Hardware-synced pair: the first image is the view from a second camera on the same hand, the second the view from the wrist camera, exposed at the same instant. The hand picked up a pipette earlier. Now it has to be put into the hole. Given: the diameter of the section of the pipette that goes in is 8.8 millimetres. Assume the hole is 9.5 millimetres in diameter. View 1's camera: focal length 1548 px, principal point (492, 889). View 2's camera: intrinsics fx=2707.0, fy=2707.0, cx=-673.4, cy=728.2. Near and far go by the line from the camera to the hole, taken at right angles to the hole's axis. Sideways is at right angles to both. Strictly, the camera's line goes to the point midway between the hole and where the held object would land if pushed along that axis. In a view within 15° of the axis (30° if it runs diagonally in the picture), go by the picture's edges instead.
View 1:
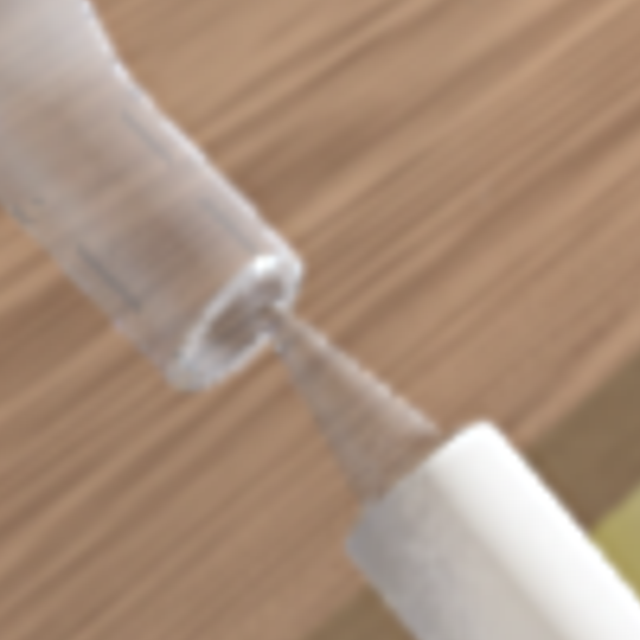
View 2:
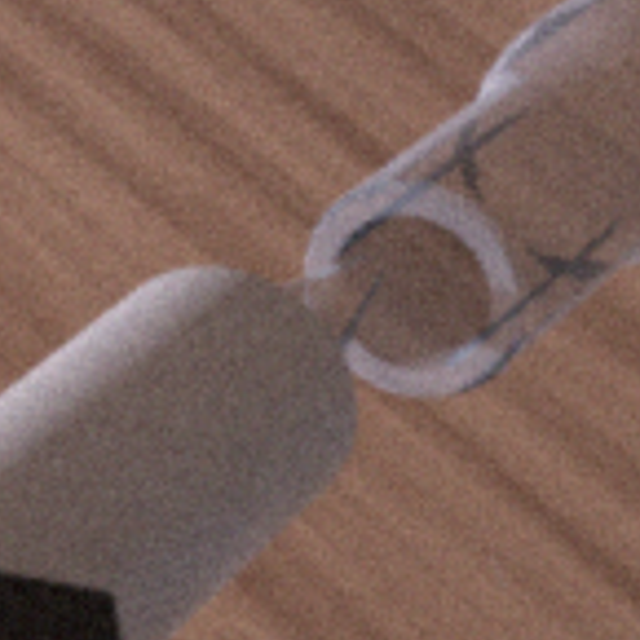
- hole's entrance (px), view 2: (409, 293)

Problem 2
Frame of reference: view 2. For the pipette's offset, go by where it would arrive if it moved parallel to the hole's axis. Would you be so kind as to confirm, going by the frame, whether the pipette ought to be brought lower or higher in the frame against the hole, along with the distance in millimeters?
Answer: Lower, 2 mm
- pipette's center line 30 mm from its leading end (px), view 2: (115, 488)
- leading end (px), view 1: (266, 308)
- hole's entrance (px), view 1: (239, 326)
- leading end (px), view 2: (368, 270)
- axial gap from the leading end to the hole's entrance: 0 mm

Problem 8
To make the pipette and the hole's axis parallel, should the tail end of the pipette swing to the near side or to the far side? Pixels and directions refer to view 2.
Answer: far side

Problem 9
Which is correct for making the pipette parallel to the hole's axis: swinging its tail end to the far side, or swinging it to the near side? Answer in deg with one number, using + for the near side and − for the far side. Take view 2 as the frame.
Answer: -3
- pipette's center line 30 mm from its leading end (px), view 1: (519, 613)
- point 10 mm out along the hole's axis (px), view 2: (321, 362)

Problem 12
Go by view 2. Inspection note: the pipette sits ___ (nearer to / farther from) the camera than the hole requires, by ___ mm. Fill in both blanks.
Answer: Farther from, 1 mm

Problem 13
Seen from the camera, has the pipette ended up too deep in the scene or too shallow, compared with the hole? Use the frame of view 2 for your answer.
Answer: Too deep
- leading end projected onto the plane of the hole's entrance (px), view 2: (370, 269)
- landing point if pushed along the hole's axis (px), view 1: (264, 306)
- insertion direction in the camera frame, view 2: [0.70, -0.47, 0.54]

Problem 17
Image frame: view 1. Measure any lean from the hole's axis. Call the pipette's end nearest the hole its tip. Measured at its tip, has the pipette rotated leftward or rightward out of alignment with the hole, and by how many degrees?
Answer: Rightward, 4°
